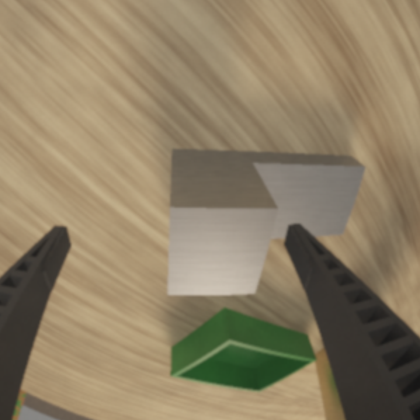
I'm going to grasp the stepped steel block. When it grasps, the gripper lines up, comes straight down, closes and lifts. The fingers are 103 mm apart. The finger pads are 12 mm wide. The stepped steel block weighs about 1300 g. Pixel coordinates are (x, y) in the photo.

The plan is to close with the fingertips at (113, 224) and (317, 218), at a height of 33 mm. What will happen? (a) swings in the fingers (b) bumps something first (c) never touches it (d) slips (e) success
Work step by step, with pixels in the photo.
Way in: clear.
The fingers overlap it by 25 mm from their tips.
Width at the pads: 40 mm
Once gripped, the pads press on it head-on.
Weight: about 1300 g
Center of mass: (244, 210), 17 mm horizontally from the middle of where it's gripped
The pads can hold that.
Answer: e
